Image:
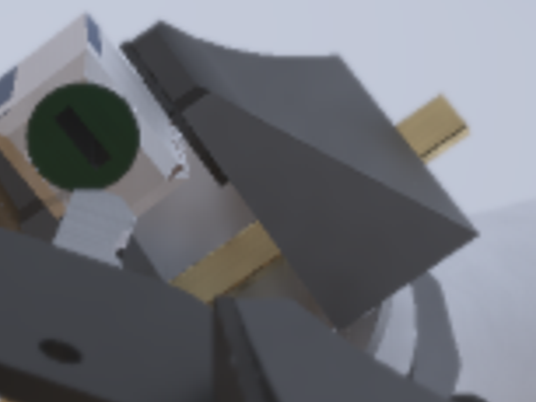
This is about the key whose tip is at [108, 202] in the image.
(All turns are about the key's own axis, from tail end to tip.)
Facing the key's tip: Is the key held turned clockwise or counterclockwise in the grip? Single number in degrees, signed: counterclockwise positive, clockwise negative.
17
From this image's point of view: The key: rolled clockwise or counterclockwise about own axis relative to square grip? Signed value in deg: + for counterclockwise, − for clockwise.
-17
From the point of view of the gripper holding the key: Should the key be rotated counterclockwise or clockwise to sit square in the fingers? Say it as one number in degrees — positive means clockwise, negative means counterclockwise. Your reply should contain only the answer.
-17
